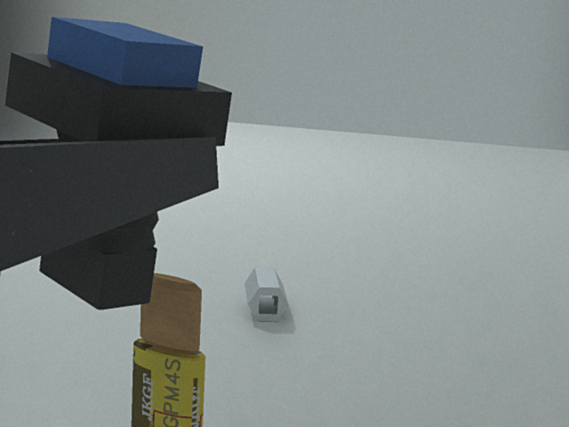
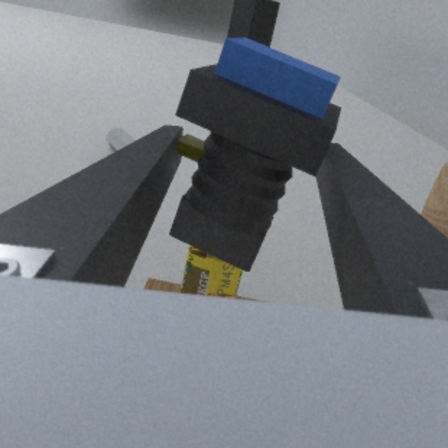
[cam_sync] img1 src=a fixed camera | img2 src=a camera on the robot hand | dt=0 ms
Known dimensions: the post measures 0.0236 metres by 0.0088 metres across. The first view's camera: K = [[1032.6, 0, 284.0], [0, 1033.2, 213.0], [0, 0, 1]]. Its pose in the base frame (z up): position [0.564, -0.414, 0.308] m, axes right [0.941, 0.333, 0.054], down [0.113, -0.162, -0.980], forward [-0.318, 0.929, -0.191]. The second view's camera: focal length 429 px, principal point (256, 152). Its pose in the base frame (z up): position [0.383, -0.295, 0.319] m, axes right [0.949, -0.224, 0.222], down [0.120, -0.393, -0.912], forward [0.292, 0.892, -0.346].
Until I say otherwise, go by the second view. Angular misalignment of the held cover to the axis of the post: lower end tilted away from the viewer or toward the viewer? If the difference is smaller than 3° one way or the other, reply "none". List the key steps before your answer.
Lower end at (215, 242)
50 mm back along its center line: (261, 124)
If it were straight, that would be at (243, 119)
The difference has a component of 0.5 px away from the viewer
At about 0.83 px/mm, that's 0.5 / 0.83 = 0.6 mm
Its rear end leans asin(0.6 / 50) = 1° that way, so its lower end points toward the viewer
Answer: none

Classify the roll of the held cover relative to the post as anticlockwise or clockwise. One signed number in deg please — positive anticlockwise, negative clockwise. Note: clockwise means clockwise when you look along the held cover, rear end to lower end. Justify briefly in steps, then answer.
Across its lower end, its midline runs from (177, 225) to (254, 261)
Matched to the post, that would run from (174, 229) to (255, 256)
So it's rolled about 13° clockwise
Answer: -13

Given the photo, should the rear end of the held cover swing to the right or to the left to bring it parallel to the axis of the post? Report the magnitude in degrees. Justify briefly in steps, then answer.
Lower end at (215, 242)
50 mm back along its center line: (261, 124)
If it were straight, that would be at (243, 119)
The difference has a component of 19.1 px to the right
At about 2.93 px/mm, that's 19.1 / 2.93 = 6.5 mm
Its rear end leans asin(6.5 / 50) = 7° that way, so its lower end points to the left
Answer: Left, 7°

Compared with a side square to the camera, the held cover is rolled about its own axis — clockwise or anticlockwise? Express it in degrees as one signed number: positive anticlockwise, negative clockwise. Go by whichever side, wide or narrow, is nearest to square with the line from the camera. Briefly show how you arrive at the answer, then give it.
Across its lower end, its midline runs from (177, 225) to (254, 261)
Square to the camera, that would run from (175, 227) to (255, 258)
So it's rolled about 7° clockwise
Answer: -7

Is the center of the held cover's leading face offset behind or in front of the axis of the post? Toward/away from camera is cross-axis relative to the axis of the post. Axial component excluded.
In front

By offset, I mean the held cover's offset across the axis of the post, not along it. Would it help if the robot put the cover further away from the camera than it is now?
Yes

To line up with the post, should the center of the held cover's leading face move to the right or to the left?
Right

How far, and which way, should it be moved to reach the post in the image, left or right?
1.8 mm right

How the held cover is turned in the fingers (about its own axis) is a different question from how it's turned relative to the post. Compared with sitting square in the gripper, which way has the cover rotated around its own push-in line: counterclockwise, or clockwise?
It has rotated clockwise, by 12 degrees.

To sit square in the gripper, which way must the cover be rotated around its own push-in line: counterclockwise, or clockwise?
It must be rotated counterclockwise, by 12 degrees.
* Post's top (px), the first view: (171, 278)
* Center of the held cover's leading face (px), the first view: (93, 286)
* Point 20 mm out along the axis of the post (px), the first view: (173, 215)
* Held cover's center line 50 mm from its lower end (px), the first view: (115, 117)
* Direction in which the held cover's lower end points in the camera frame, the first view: [-0.17, 0.95, 0.25]
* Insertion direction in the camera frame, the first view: [-0.05, 0.98, 0.19]
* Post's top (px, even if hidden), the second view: (227, 210)
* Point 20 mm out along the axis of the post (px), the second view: (236, 171)
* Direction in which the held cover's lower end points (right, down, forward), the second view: [-0.35, 0.88, 0.33]
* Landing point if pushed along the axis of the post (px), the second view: (214, 249)
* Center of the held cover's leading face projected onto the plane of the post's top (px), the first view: (93, 296)

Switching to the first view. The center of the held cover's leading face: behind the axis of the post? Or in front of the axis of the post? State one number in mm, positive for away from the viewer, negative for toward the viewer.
-22.2

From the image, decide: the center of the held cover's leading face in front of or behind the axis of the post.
In front

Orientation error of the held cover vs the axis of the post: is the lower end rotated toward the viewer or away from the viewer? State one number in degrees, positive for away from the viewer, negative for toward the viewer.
5

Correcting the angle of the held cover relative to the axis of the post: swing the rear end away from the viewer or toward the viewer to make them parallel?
Away
